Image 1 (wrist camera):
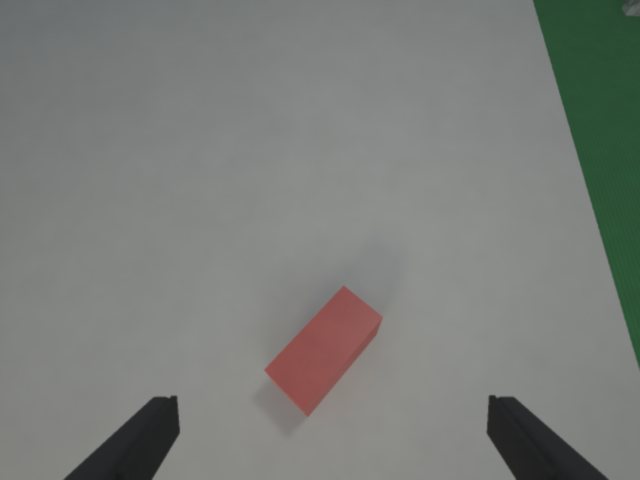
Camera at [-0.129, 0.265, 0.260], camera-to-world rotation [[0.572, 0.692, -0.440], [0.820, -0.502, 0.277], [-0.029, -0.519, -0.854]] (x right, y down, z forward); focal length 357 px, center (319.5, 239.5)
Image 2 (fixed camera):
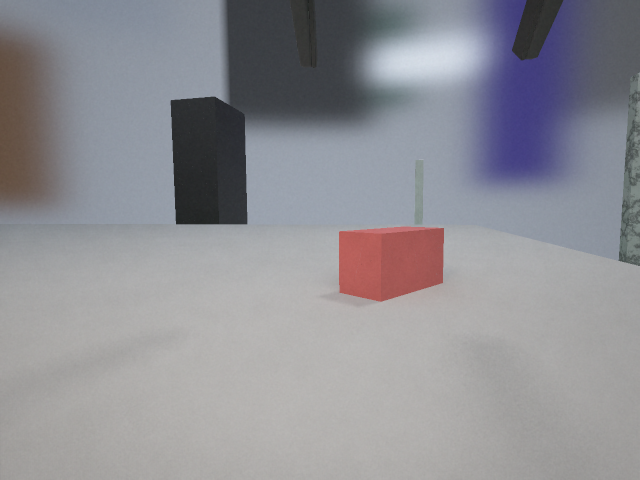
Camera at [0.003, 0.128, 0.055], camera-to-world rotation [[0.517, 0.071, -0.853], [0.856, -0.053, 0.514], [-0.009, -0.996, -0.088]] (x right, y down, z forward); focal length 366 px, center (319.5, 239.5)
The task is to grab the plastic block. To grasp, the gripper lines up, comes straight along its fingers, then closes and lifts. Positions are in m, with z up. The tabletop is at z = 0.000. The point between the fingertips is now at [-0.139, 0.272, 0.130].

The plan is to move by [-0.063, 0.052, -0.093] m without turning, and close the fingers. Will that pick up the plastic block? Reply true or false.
false

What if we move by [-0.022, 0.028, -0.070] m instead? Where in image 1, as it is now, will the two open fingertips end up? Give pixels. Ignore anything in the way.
[257, 357] and [443, 356]

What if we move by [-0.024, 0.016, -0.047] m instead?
[225, 358] and [434, 357]
